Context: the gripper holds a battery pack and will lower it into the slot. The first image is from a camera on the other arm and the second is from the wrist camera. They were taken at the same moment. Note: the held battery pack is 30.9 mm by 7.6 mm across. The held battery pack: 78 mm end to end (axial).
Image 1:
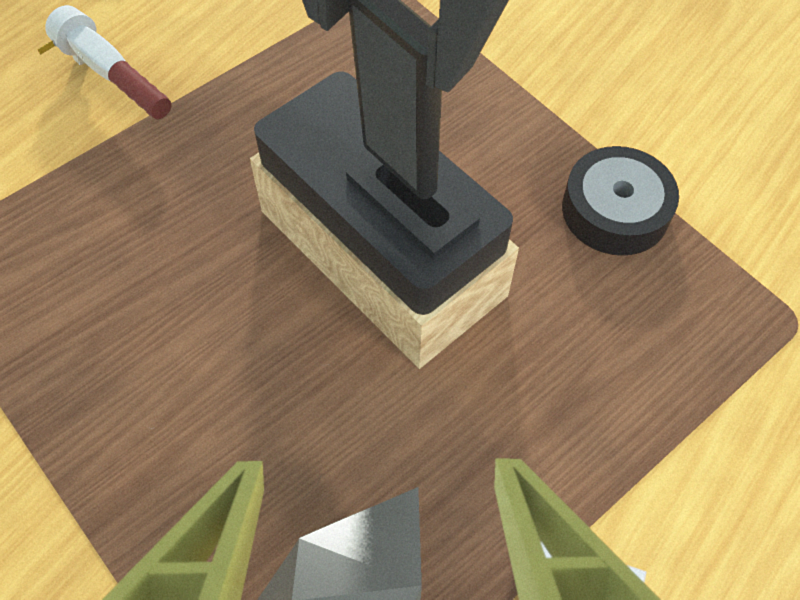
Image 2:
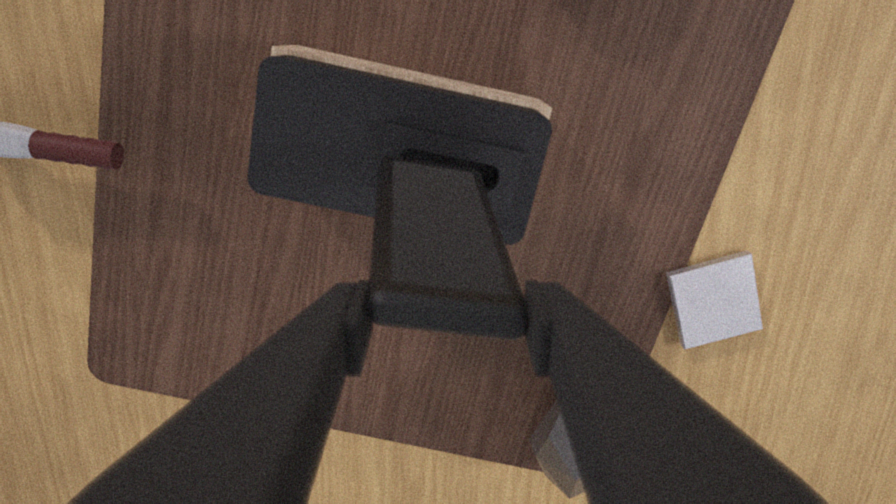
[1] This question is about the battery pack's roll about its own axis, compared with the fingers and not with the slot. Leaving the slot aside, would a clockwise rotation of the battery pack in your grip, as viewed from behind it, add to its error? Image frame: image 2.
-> Yes

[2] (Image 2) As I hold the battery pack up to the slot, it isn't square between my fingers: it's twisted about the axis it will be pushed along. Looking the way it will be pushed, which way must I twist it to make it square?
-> Counterclockwise

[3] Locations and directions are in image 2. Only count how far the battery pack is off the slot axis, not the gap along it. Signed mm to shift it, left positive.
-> -5.8 mm

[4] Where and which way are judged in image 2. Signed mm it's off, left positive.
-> 5.8 mm

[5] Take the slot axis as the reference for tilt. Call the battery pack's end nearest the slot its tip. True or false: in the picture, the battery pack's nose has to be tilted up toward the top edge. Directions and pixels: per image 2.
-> False

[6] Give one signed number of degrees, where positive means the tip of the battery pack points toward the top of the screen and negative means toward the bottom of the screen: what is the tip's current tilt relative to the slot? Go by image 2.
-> 8

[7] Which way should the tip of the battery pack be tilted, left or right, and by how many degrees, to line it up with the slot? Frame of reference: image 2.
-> Right, 4 degrees

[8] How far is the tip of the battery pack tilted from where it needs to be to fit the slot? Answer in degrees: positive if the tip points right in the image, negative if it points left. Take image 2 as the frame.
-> -4°

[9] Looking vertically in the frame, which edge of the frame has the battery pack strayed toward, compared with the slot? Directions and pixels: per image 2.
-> The top edge

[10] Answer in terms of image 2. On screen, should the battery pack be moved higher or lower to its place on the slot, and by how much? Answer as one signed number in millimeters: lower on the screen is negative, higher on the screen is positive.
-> -1.1 mm

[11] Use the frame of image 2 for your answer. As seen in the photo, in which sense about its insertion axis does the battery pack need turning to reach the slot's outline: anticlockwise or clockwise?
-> clockwise

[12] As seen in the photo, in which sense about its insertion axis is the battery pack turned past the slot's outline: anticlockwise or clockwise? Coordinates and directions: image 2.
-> anticlockwise

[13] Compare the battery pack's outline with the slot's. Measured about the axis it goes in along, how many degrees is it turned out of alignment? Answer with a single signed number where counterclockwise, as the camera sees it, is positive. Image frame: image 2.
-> +2 degrees
